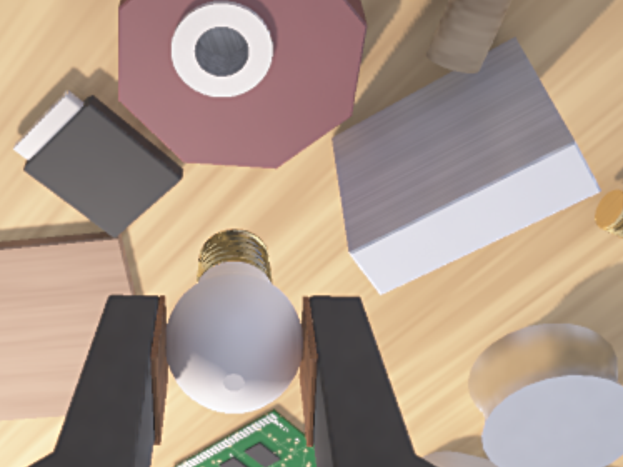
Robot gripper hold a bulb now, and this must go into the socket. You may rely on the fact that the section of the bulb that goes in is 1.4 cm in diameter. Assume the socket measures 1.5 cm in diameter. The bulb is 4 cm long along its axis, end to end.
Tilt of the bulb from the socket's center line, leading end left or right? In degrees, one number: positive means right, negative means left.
0

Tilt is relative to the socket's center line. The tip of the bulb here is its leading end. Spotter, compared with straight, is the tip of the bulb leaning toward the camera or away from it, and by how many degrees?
Away from the camera, 11°

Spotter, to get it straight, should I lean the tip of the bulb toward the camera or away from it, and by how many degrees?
Toward the camera, 11°

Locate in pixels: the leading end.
(234, 259)

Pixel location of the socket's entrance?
(221, 52)

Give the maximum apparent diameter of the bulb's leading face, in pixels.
70 px

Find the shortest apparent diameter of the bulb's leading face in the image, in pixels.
62 px

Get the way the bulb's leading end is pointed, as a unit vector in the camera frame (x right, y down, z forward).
[0.02, -0.43, 0.90]

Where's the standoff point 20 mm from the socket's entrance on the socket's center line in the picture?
(220, 86)

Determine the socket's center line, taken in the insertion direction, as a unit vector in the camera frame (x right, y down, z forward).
[0.03, -0.59, 0.81]

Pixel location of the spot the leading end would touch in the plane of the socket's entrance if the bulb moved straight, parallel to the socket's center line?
(237, 52)
